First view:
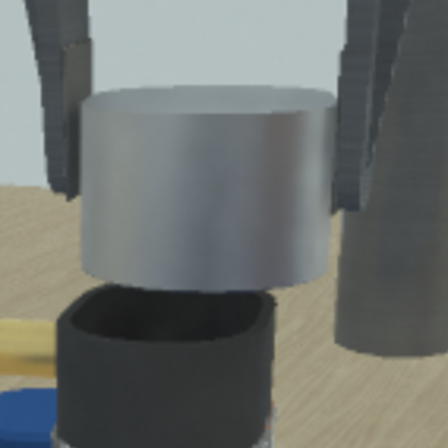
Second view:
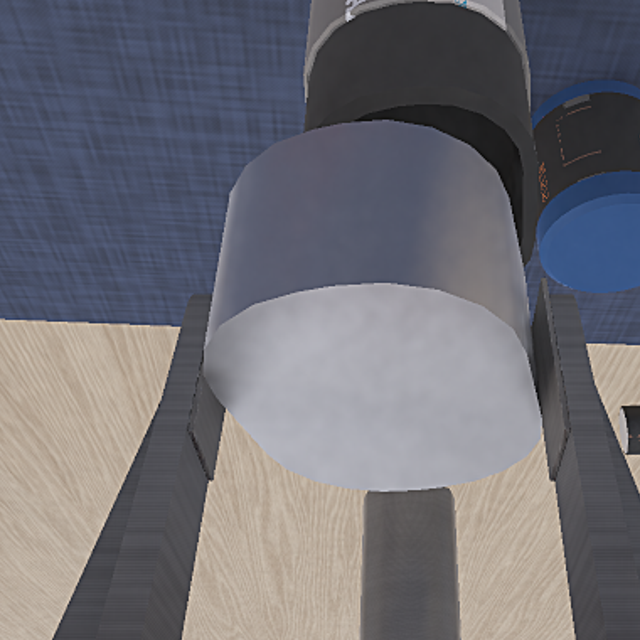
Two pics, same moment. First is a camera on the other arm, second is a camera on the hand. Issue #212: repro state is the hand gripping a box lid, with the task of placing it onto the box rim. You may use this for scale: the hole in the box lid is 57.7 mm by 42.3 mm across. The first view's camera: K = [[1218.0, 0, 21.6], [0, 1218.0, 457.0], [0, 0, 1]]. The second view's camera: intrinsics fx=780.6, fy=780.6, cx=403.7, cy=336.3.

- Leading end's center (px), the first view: [203, 256]
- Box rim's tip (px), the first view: [169, 309]
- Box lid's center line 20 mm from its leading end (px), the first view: [207, 154]
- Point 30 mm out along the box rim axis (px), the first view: [172, 161]
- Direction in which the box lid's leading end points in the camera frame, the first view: [0.02, 0.93, 0.36]
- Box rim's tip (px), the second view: [424, 214]
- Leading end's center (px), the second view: [385, 259]
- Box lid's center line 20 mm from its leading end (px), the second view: [384, 353]
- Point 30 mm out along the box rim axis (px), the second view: [427, 346]
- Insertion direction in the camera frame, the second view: [-0.01, -0.82, 0.57]
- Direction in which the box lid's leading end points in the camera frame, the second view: [-0.01, -0.82, 0.57]
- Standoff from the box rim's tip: 12 mm
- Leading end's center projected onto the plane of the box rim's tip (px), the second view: [385, 211]
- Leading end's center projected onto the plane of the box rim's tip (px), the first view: [201, 312]
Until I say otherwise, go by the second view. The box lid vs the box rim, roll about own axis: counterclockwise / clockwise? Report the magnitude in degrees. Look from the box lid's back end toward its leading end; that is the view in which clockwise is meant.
7.7° counterclockwise
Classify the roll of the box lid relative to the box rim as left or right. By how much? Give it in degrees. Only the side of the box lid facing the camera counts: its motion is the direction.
7.7° left
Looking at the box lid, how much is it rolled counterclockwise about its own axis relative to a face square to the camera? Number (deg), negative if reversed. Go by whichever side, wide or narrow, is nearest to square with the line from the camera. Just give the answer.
16.0
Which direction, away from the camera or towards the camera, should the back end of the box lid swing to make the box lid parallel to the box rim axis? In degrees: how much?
0.0°
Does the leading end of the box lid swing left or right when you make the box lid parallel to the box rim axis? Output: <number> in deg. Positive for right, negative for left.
0.0
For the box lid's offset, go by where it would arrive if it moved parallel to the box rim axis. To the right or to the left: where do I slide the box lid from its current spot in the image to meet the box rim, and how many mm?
To the right, 7 mm
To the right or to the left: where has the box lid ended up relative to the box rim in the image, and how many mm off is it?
To the left, 7 mm
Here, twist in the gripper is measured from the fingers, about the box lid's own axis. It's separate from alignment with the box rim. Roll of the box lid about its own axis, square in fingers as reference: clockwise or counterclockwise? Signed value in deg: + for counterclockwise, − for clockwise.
14.5
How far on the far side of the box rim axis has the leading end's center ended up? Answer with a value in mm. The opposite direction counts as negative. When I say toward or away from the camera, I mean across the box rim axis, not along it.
-1
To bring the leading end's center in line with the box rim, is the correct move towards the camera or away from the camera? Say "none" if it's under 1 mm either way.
none
